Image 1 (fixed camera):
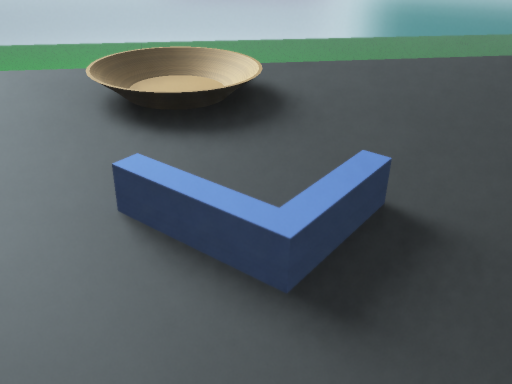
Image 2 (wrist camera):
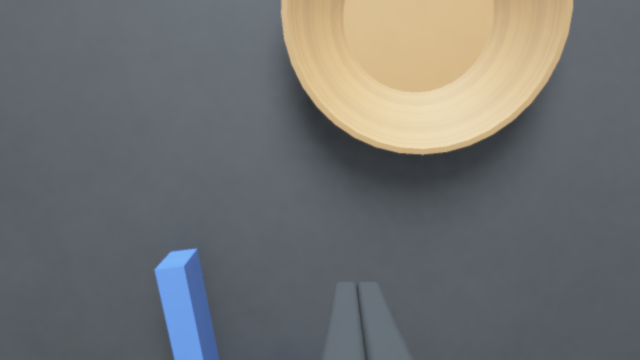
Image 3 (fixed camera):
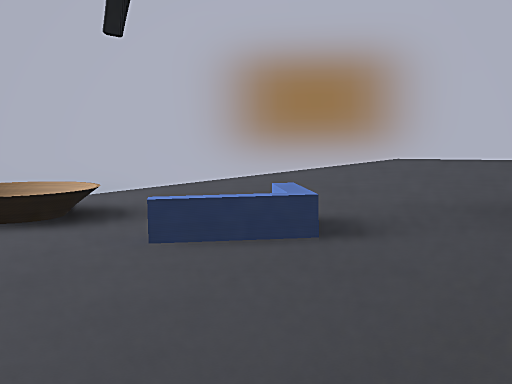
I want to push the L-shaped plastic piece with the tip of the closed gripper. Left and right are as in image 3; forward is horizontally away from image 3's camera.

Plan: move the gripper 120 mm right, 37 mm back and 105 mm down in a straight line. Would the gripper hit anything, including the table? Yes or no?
No
